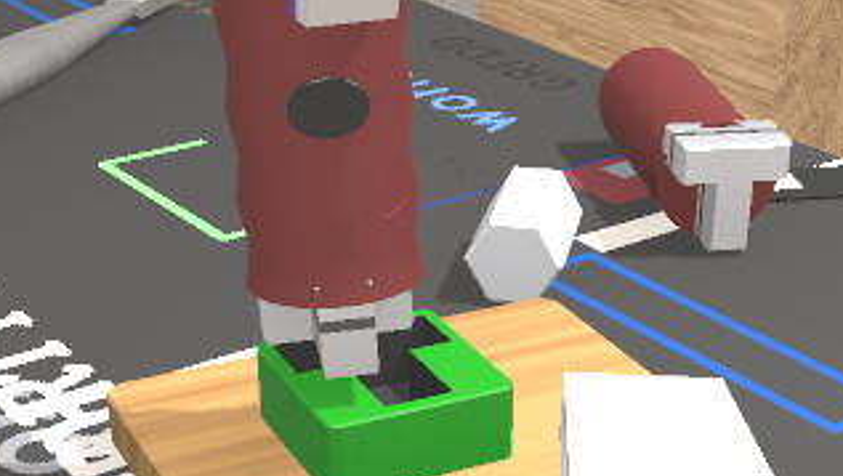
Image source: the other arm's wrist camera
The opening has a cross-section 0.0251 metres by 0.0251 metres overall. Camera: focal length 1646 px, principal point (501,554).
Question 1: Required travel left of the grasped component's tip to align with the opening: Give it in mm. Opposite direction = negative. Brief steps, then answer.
Tip at (342,346), opening at (382,363)
Gap along the axis ≈ 4.0 mm
Pushed straight in, it lands at (343,371)
Its miss has a component of 39.6 px left
Scale that way ≈ 6.85 px/mm
Offset = 39.6 / 6.85 = 5.8 mm
=> -5.8
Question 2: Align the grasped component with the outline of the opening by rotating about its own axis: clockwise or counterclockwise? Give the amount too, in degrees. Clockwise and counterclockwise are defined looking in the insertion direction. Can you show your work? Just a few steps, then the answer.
Across its tip, its midline runs from (270,354) to (414,338)
Matched to the opening, that would run from (275,362) to (408,330)
So it's rolled about 16° clockwise
=> counterclockwise, 16°
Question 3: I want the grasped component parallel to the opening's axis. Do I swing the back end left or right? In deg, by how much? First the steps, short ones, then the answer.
Tip at (342,346)
30 mm back along its center line: (323,141)
If it were straight, that would be at (335,144)
The difference has a component of 11.9 px left
At about 7.46 px/mm, that's 11.9 / 7.46 = 1.6 mm
Its back end leans asin(1.6 / 30) = 3° that way, so its tip points right
=> right, 3°
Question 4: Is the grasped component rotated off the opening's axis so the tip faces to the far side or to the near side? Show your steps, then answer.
If it were straight, the grasped component would be seen about 64° from end-on
It's seen about 66° from end-on
Its back end leans 66 - 64 = 2° to the far side, so its tip points to the near side
=> near side
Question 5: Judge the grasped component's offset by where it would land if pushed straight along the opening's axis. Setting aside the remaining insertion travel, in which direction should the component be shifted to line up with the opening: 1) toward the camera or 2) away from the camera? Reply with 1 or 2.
2
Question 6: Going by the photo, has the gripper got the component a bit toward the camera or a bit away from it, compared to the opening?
A bit toward the camera, 2.4 mm.
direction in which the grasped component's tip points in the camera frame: [0.04, 0.85, 0.52]
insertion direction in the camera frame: [-0.02, 0.84, 0.55]
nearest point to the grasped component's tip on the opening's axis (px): (382,338)
